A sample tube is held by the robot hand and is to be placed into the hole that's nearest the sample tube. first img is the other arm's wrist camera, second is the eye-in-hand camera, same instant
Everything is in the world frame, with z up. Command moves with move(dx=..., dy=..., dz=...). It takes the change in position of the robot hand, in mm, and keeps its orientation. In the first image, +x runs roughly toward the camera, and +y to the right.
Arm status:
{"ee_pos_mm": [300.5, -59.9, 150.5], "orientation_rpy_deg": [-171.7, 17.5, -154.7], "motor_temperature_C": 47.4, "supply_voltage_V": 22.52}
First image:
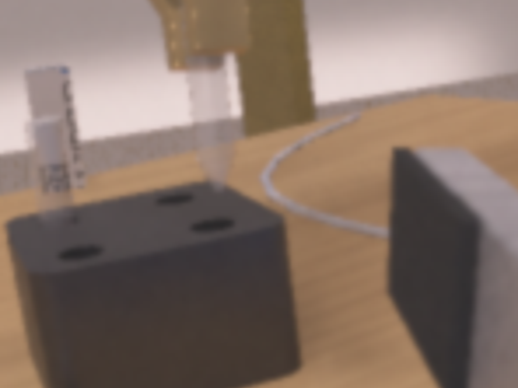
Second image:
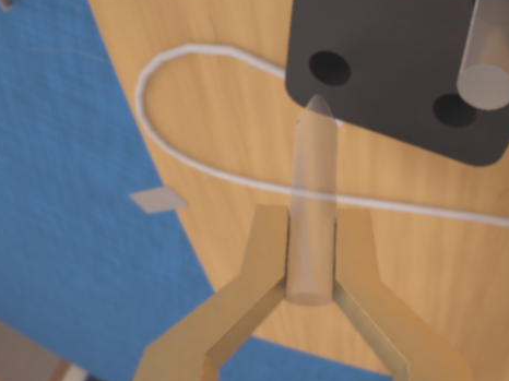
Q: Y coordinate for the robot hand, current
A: -59.9 mm
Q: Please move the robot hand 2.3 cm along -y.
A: move(dx=0.0, dy=-23.0, dz=0.0)
